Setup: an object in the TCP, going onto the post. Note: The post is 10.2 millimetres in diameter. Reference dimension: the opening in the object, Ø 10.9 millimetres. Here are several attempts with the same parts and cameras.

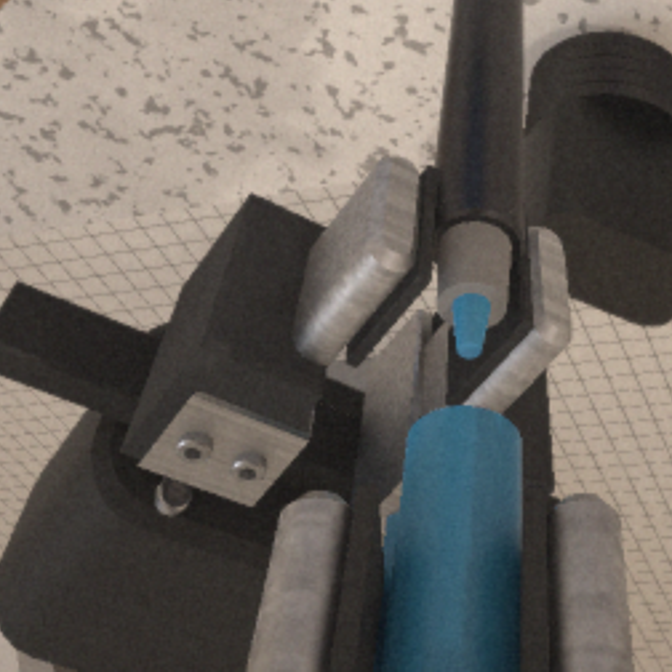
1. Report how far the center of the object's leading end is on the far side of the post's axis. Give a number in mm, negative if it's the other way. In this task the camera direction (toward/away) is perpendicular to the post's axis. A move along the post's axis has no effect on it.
0
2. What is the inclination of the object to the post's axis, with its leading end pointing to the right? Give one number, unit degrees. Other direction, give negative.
0
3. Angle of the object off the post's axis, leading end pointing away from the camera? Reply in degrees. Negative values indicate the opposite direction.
0
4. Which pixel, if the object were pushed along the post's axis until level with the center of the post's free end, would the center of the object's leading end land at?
[469, 350]

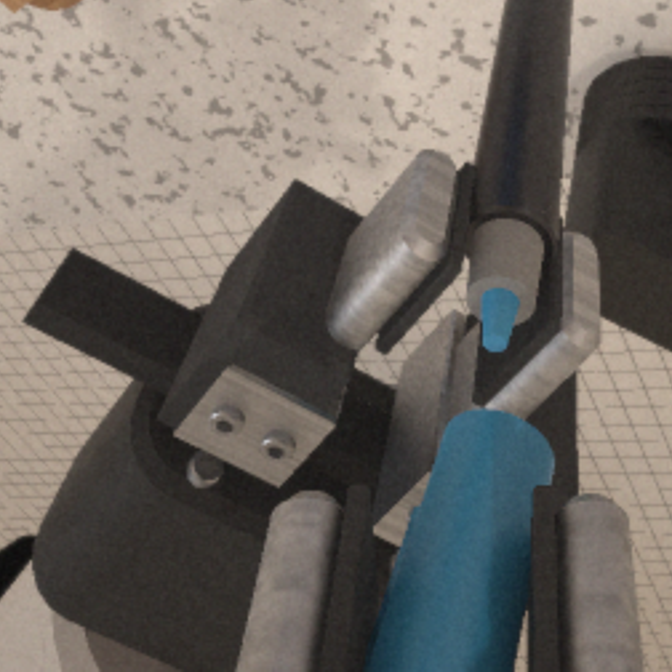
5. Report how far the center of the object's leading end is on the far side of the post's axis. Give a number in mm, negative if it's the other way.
1
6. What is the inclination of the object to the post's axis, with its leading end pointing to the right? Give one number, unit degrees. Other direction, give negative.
8
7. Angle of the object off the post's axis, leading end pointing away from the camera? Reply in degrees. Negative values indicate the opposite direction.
2
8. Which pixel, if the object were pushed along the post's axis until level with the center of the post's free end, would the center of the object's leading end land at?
[509, 352]

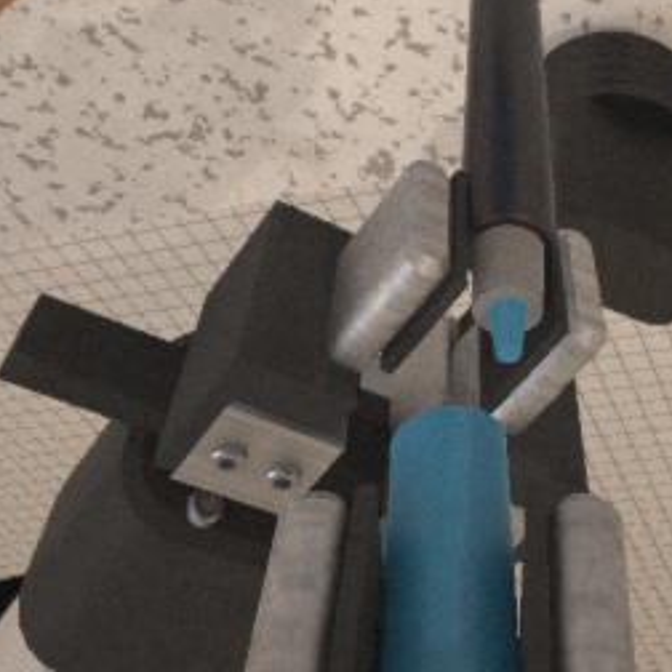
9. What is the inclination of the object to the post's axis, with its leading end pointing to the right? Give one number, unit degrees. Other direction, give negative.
-3
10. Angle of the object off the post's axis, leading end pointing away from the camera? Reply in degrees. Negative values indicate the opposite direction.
0
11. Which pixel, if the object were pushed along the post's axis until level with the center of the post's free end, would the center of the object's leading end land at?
[453, 355]

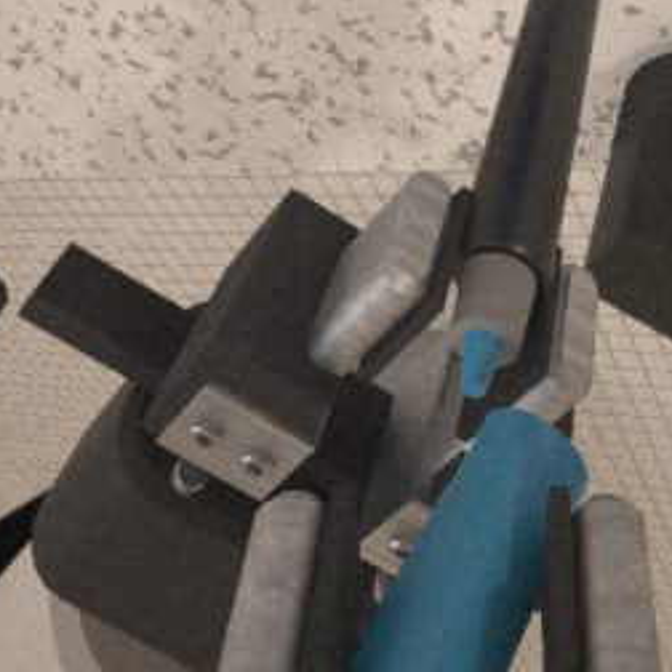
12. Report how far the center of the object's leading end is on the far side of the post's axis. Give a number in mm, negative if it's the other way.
-1
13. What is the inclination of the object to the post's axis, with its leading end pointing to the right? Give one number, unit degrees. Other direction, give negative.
17
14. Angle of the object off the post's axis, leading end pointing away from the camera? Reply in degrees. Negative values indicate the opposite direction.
-3
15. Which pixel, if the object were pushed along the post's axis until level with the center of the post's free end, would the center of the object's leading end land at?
[545, 401]

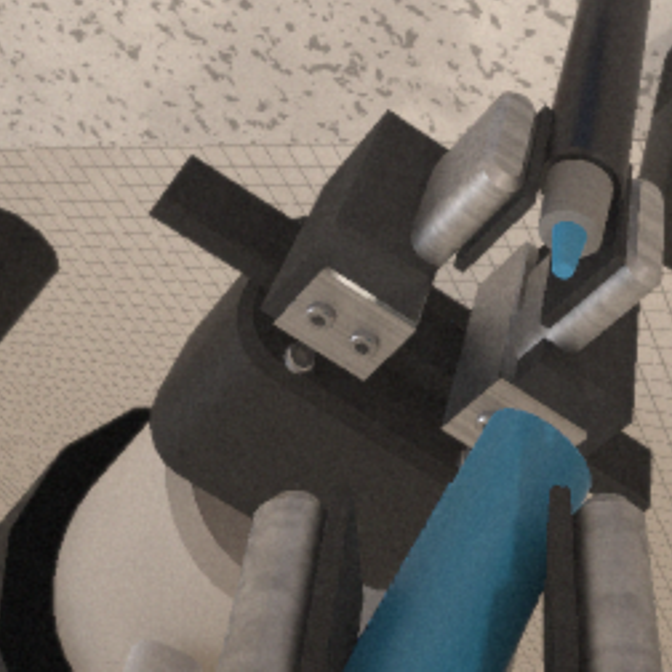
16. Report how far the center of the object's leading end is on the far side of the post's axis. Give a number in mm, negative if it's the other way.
-1
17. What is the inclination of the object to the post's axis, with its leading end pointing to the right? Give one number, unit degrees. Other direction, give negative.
17
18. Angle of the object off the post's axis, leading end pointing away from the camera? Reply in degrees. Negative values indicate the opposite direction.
-3
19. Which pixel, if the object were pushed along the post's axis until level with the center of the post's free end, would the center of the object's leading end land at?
[573, 269]

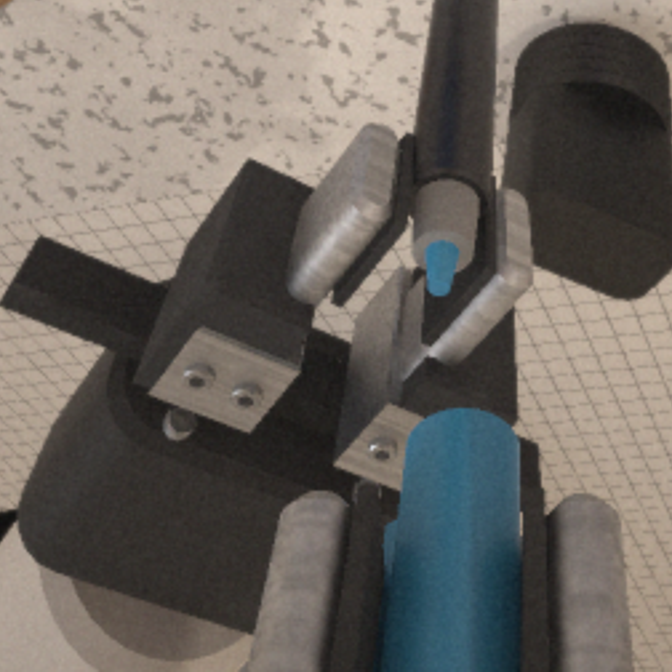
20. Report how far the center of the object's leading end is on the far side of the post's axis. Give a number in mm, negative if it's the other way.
-6
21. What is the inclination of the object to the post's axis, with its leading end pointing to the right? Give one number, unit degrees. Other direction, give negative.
0
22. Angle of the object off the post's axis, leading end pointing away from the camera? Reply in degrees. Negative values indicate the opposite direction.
5
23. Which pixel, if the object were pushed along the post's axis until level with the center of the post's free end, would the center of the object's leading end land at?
[473, 259]
